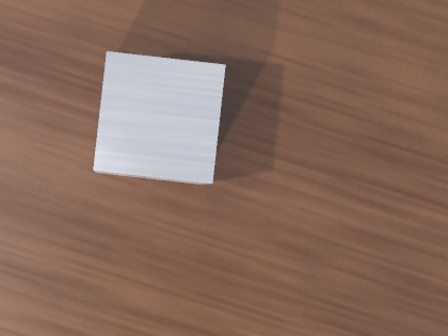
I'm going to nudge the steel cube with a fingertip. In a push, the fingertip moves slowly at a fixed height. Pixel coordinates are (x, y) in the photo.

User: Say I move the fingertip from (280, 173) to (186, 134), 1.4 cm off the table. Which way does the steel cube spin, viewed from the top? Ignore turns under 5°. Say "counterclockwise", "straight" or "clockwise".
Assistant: straight
